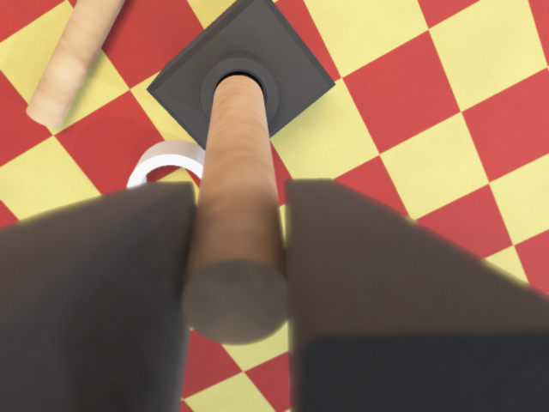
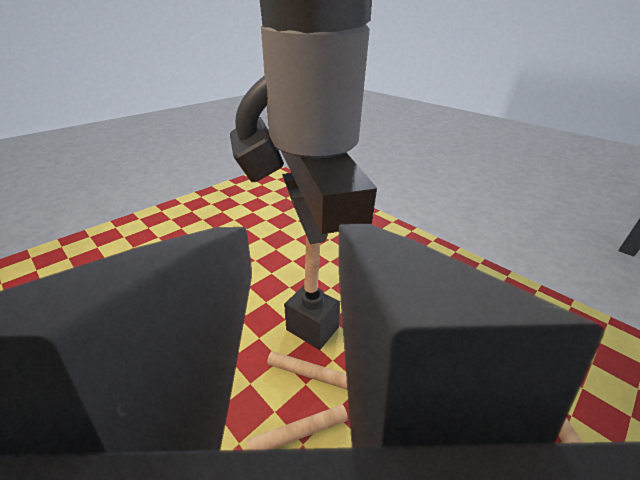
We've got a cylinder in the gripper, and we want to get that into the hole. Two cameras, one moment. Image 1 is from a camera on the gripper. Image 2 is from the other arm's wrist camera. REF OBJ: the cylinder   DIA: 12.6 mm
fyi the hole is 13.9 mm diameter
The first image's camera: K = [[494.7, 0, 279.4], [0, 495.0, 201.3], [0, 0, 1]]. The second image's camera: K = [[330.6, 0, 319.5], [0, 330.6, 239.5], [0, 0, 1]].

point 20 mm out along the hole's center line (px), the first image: (237, 117)
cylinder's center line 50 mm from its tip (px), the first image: (238, 186)
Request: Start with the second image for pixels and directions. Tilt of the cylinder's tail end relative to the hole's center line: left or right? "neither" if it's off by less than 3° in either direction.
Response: neither
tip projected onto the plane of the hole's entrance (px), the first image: (239, 91)
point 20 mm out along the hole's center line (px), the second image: (312, 278)
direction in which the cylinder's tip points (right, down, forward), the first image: [-0.07, -0.47, 0.88]
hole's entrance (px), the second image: (312, 294)
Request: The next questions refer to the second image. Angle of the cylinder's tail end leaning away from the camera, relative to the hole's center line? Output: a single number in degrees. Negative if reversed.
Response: +1
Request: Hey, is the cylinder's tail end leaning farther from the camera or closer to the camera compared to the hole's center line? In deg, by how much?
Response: farther, 1°
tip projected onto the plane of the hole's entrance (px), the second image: (311, 294)
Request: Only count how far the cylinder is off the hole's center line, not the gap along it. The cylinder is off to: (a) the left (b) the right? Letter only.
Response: a
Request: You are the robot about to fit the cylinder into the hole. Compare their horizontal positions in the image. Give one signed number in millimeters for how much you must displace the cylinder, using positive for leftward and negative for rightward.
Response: -1.5 mm
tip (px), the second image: (311, 287)
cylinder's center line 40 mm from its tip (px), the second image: (312, 254)
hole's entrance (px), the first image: (239, 97)
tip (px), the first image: (238, 100)
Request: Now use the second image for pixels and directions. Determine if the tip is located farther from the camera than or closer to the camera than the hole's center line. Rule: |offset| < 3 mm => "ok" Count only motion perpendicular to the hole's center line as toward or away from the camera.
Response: ok
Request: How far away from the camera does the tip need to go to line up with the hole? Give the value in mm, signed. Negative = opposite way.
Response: +0.3
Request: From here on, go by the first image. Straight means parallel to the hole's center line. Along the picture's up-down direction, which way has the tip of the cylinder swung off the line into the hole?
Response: Upward
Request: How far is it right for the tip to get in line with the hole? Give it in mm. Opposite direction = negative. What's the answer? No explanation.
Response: -0.1
